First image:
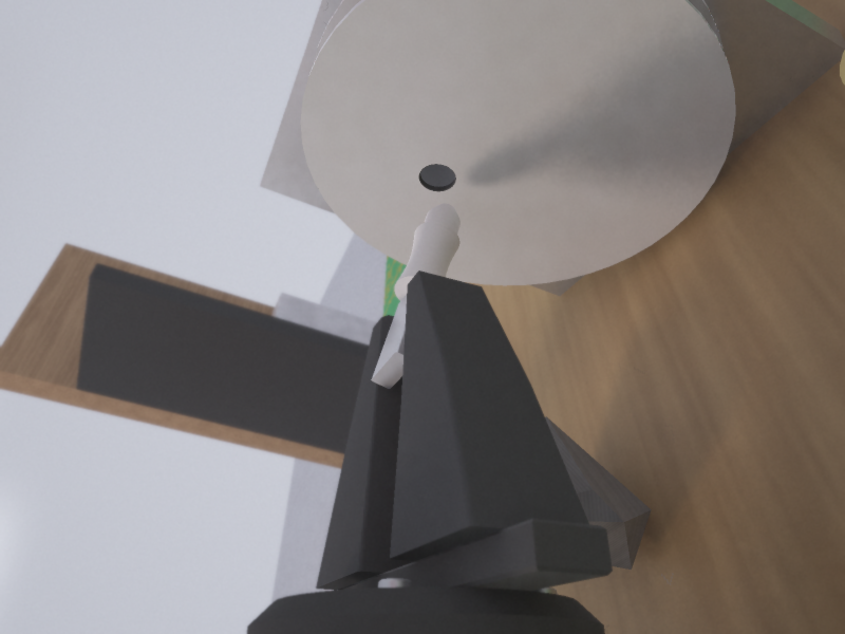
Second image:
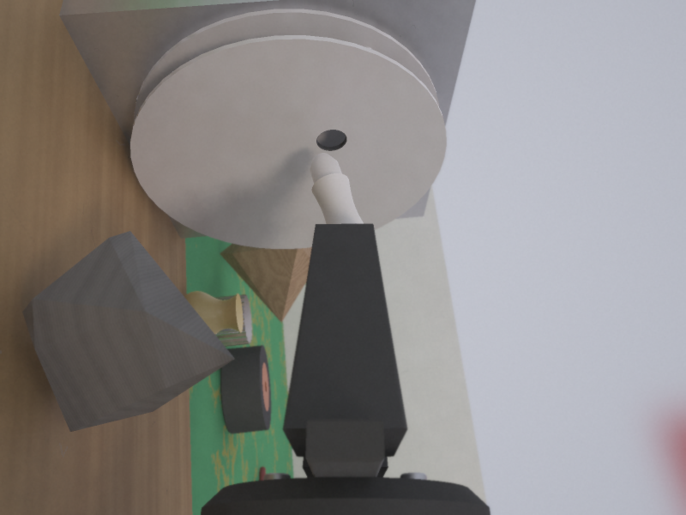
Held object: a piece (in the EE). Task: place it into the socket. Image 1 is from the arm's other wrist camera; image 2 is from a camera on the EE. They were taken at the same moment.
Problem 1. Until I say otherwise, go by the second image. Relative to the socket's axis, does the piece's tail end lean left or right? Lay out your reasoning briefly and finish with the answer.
Leading end at (321, 158)
20 mm back along its center line: (339, 212)
If it were straight, that would be at (326, 213)
The difference has a component of 12.8 px right
At about 3.51 px/mm, that's 12.8 / 3.51 = 3.6 mm
Its tail end leans asin(3.6 / 20) = 10° that way, so its leading end points left
Answer: right
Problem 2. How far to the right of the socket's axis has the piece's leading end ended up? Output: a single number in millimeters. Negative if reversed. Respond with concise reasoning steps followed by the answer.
Leading end at (321, 158), socket at (331, 140)
Gap along the axis ≈ 8.5 mm
Pushed straight in, it lands at (318, 137)
Its miss has a component of 12.6 px left
Scale that way ≈ 3.19 px/mm
Offset = 12.6 / 3.19 = 3.9 mm
Answer: -3.9
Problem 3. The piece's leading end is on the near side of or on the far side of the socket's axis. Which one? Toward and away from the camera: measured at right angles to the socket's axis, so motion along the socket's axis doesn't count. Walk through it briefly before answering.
The second image: leading end at (321, 158), socket at (331, 140)
The first image: leading end at (446, 211), socket at (437, 178)
Let g be the gap along the axis, d the offset away from the second image's camera, and s the offset to the right in the second image
s ≈ -3.9 mm
In the second image it looks 5.0 mm out along the axis: 0.74 g + 0.67 d + 0.01 s = 5.0
In the first image it looks 8.1 mm out along the axis: 0.7 g - 0.68 d - 0.23 s = 8.1
Solving: g = 8.5 mm, d = -1.9 mm
Answer: near side
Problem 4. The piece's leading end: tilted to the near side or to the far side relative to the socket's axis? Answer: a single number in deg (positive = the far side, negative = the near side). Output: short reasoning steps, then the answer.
If it were straight, the piece would be seen about 50° from end-on
It's seen about 52° from end-on
Its tail end leans 52 - 50 = 2° to the far side, so its leading end points to the near side
Answer: -2
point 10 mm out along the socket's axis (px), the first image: (434, 206)
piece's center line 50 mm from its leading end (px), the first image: (393, 368)
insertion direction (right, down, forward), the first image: [0.09, -0.83, 0.55]
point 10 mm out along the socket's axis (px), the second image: (334, 165)
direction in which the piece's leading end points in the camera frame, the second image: [-0.29, -0.85, 0.44]
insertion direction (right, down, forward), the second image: [-0.11, -0.87, 0.49]
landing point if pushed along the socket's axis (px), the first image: (448, 187)
